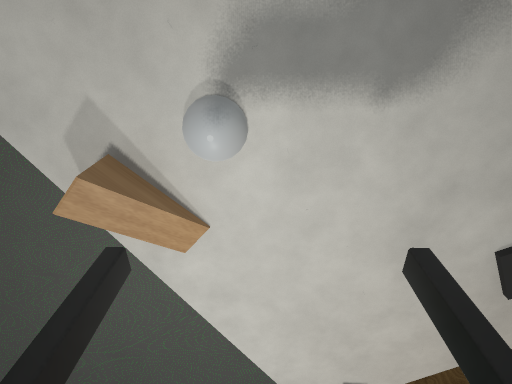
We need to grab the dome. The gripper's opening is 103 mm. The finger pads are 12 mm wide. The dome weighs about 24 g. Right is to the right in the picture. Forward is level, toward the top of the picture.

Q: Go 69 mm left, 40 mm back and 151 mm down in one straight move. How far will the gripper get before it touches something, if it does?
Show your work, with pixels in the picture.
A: Path of the gripper's tip: [264, 257] to [188, 181]
Height above the table: 147 mm to -3 mm
After 129 mm, a finger hits the wedge at [126, 196].
Answer: About 129 mm
